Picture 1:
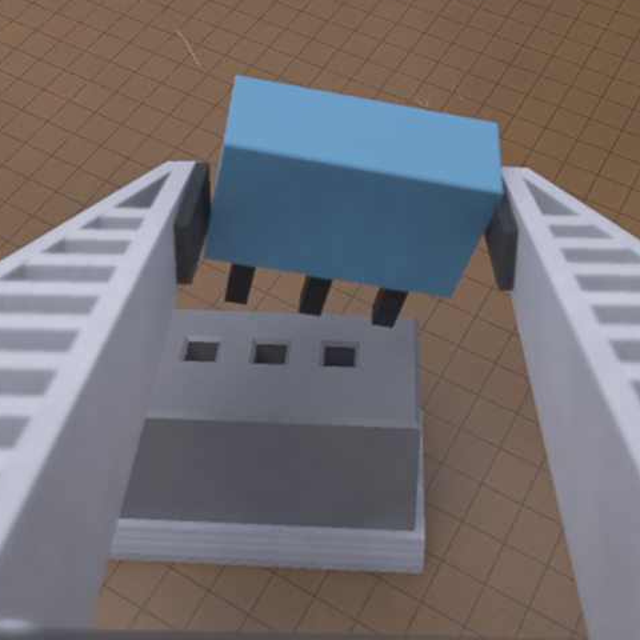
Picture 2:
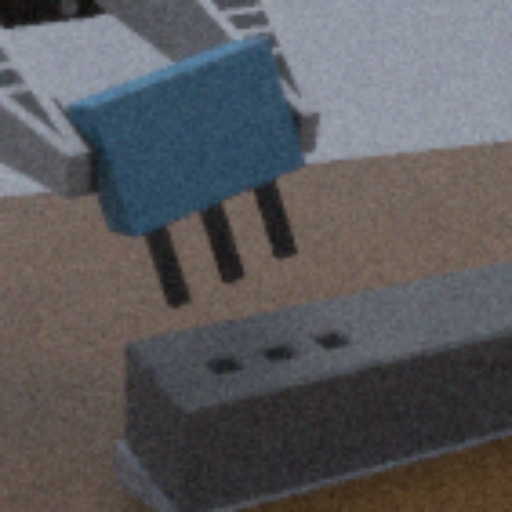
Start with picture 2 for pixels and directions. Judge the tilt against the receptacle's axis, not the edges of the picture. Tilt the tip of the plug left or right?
Left
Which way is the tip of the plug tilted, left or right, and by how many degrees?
Right, 19 degrees
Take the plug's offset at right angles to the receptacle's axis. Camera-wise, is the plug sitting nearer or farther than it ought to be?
farther
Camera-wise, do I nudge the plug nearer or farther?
nearer
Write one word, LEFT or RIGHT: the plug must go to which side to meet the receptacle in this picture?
RIGHT
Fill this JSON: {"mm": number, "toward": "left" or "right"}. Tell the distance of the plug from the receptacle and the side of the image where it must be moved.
{"mm": 9.3, "toward": "right"}
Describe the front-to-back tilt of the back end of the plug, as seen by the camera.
Leaning away from the camera
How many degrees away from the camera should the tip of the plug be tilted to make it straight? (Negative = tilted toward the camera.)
9°
